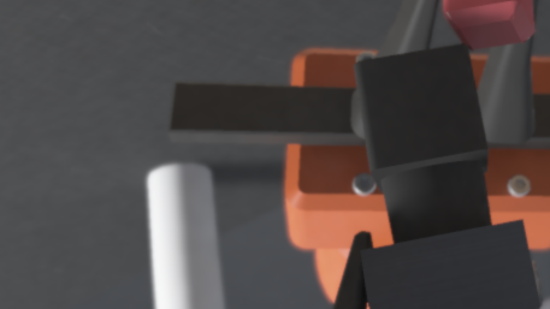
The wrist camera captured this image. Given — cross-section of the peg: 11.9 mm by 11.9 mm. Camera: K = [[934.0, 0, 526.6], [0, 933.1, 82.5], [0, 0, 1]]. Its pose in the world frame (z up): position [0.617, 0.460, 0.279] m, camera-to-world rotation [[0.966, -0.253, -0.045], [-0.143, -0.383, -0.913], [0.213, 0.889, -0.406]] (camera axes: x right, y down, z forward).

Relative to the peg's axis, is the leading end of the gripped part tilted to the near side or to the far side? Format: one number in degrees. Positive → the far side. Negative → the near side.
-7
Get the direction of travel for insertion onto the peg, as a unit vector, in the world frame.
[0.15, -0.01, -0.99]
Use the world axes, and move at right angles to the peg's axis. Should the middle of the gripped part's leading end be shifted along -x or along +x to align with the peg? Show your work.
Move right ≈ 11.9 mm, along [0.97, -0.20, 0.15]
Move to the far side ≈ -3.3 mm, along [-0.20, -0.98, -0.02]
x: 11.9 × 0.97 + -3.3 × -0.2 = 12.2 mm
=> +x
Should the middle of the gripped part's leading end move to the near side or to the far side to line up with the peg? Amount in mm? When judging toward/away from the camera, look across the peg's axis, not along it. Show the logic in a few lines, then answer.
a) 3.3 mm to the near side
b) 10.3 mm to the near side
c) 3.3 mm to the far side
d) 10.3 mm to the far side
Leading end at [414, 69], peg at [491, 35]
Gap along the axis ≈ 3.7 mm
Pushed straight on, it lands at [413, 47]
Its miss has a component of 9.8 px to the far side
Scale that way ≈ 2.93 px/mm
Offset = 9.8 / 2.93 = 3.3 mm
=> a
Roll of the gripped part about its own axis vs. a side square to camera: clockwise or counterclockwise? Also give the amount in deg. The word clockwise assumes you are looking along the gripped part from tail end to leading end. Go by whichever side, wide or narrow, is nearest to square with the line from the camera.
0°
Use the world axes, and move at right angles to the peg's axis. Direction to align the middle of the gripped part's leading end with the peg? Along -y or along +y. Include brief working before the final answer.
Move right ≈ 11.9 mm, along [0.97, -0.20, 0.15]
Move to the far side ≈ -3.3 mm, along [-0.20, -0.98, -0.02]
y: 11.9 × -0.2 + -3.3 × -0.98 = 0.9 mm
=> +y
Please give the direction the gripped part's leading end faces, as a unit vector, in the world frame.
[0.03, 0.13, -0.99]
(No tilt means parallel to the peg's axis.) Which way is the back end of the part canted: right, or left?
It's canted right.
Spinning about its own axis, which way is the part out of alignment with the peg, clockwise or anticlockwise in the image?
It's out clockwise.
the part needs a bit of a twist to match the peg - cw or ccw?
ccw
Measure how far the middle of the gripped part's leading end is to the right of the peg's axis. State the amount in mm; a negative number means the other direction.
-11.9
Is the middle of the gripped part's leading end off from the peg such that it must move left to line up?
no
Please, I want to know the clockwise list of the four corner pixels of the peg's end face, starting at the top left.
[454, 27], [512, 17], [526, 43], [470, 52]
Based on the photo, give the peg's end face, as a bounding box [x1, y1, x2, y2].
[454, 17, 526, 52]
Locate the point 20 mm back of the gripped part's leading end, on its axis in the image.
[436, 196]
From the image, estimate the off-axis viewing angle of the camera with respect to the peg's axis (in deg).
63°
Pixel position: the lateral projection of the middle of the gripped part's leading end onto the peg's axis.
[492, 57]
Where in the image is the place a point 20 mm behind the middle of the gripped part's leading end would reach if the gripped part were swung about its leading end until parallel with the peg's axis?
[416, 194]
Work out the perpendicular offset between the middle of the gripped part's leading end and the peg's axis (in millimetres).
12.4 mm
